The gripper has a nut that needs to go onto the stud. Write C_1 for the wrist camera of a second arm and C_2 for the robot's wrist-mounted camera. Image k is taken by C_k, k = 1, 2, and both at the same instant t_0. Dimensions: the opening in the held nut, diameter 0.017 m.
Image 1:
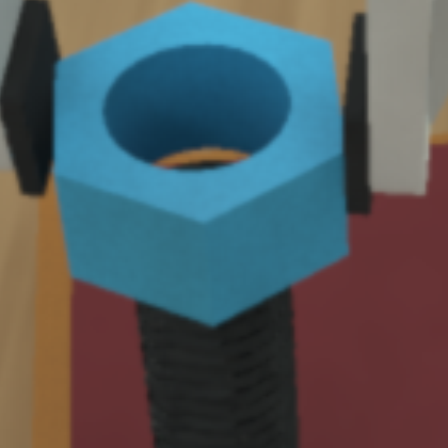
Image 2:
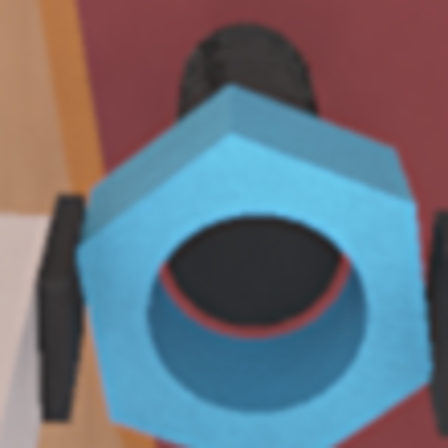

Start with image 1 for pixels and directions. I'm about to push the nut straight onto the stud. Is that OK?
Yes. It's lined up and straight, so slide it straight on.
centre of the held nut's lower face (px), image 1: (206, 210)
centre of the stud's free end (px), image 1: (206, 213)
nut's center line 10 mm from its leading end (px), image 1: (199, 134)
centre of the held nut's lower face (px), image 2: (254, 249)
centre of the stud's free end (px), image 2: (254, 249)
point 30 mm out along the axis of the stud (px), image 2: (263, 423)
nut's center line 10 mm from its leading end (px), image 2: (256, 297)
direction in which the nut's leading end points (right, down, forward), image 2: [-0.11, -0.30, 0.95]
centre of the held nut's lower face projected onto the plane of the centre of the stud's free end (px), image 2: (254, 248)
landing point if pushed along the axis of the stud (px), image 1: (206, 212)
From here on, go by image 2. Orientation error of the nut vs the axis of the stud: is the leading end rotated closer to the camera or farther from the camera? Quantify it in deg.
0°
